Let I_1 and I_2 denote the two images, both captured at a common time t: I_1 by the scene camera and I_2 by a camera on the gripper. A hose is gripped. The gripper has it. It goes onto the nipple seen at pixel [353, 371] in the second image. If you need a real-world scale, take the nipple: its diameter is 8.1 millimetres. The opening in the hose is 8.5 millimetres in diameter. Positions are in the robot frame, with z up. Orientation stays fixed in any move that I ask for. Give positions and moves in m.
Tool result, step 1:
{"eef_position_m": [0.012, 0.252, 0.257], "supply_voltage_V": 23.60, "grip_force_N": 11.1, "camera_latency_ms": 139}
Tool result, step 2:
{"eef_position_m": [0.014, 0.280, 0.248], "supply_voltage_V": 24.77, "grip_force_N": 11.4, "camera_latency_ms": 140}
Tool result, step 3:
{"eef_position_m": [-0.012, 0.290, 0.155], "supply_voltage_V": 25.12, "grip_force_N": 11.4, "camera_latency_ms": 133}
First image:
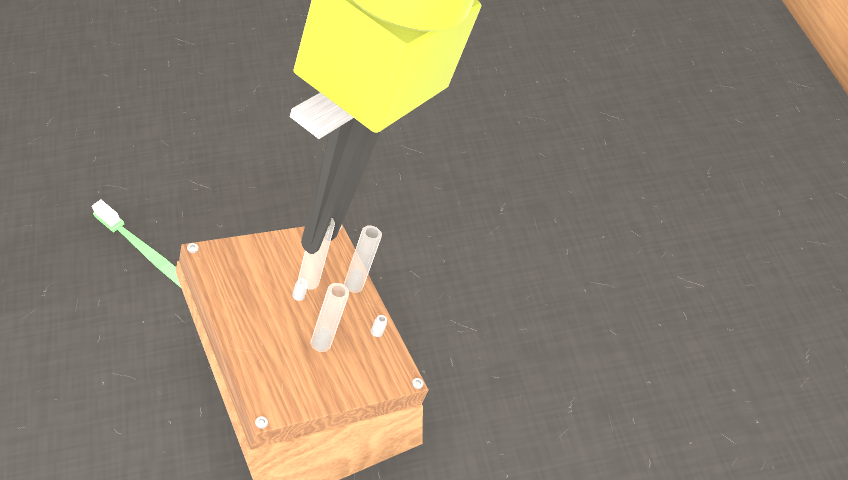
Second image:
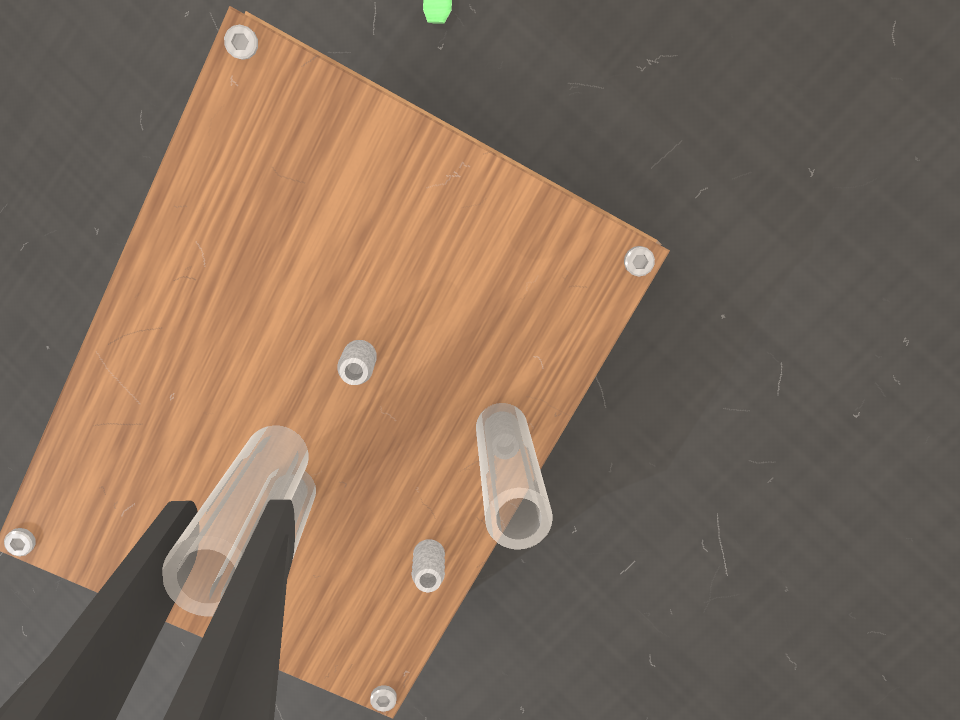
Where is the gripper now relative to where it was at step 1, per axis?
[-0.024, 0.038, -0.102]

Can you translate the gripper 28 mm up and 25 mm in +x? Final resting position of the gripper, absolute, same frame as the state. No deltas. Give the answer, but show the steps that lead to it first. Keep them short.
Now at [-0.012, 0.290, 0.155]
Move by [0.025, 0.000, 0.028]
x: -0.012 + 0.025 = 0.013
y: 0.290 + 0.000 = 0.290
z: 0.155 + 0.028 = 0.183
=> [0.013, 0.290, 0.183]
